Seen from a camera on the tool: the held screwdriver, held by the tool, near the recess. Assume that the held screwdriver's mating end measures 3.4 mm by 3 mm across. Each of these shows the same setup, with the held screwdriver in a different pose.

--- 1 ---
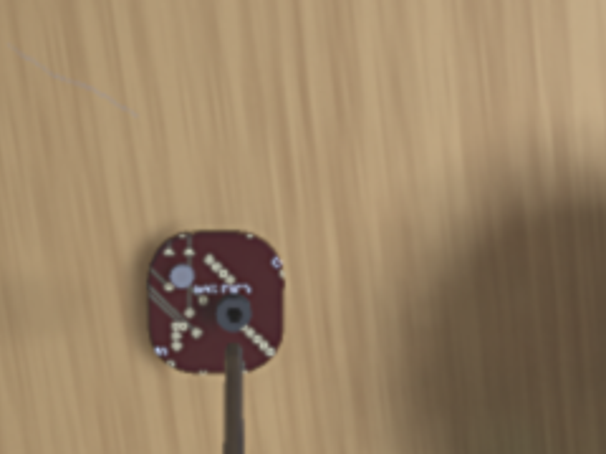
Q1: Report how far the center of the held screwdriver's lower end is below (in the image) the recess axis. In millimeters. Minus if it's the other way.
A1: 0.0
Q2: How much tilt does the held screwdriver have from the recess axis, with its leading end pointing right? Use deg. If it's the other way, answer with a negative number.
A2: 0
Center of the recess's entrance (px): (233, 315)

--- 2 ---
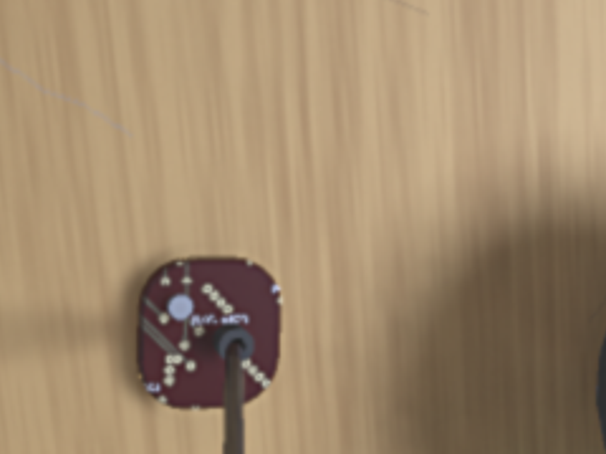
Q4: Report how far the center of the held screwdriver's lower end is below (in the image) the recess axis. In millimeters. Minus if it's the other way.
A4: -2.1
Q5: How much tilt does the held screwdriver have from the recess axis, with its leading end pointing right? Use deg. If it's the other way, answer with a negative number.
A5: 15
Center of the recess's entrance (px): (236, 346)

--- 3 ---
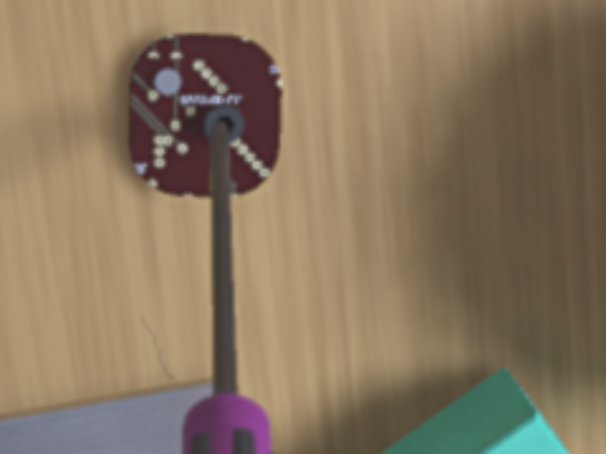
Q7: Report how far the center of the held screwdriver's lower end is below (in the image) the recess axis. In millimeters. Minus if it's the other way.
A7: -0.7
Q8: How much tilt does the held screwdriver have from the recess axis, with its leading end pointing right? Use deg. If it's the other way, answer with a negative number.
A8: -1
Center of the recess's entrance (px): (224, 125)

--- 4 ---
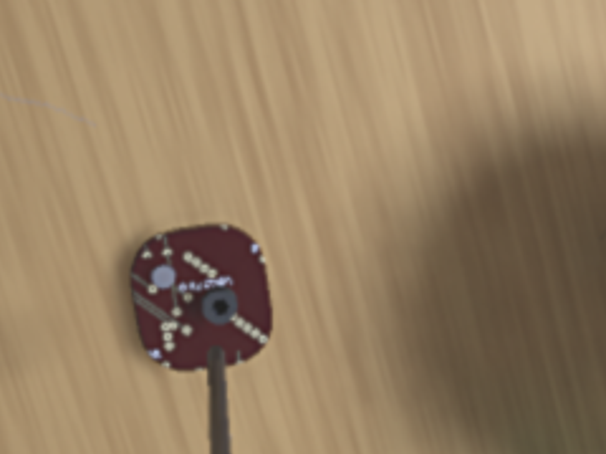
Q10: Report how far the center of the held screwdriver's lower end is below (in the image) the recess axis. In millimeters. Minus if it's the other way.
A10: 2.2
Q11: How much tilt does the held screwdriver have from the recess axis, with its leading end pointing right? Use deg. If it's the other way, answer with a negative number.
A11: -1
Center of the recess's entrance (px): (219, 307)

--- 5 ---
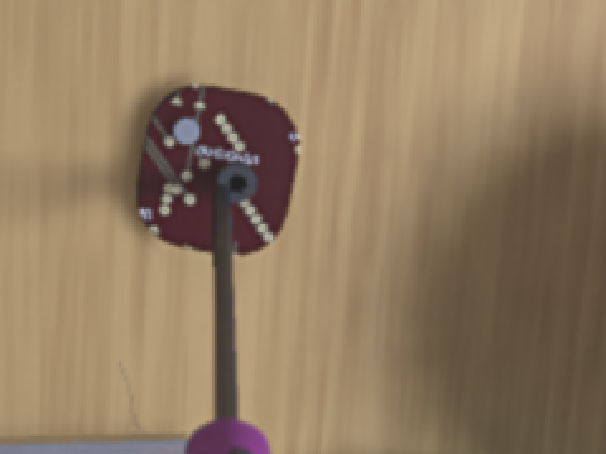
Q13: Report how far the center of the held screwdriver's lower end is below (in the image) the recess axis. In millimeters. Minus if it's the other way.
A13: 1.1
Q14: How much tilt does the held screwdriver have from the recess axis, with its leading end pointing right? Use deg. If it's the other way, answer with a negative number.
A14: 0
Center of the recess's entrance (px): (237, 183)

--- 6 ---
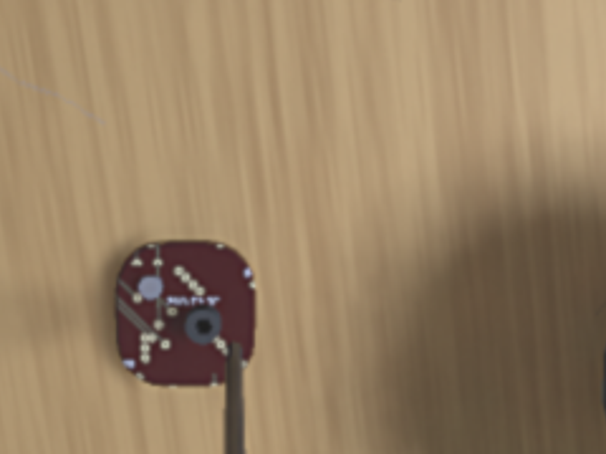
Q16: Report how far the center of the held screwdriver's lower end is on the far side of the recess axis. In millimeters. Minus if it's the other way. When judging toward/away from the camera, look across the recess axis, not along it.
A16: -1.0
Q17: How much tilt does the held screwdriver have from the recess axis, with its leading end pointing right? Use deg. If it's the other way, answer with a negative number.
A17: 0
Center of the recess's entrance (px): (203, 327)

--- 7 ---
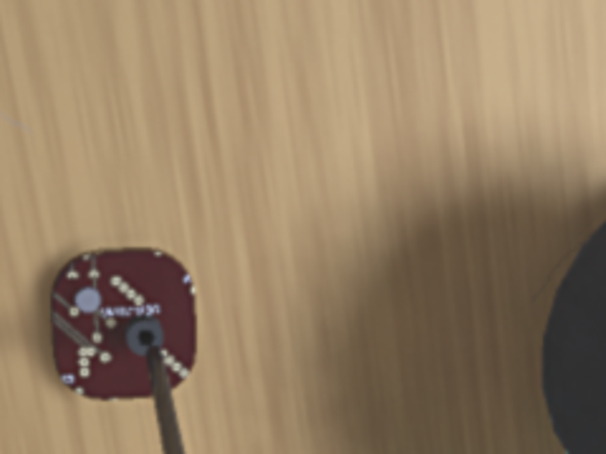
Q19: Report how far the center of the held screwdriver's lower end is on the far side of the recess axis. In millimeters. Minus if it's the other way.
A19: -0.1
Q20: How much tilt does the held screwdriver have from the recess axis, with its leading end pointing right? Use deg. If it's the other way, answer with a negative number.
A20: 1
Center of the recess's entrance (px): (145, 338)
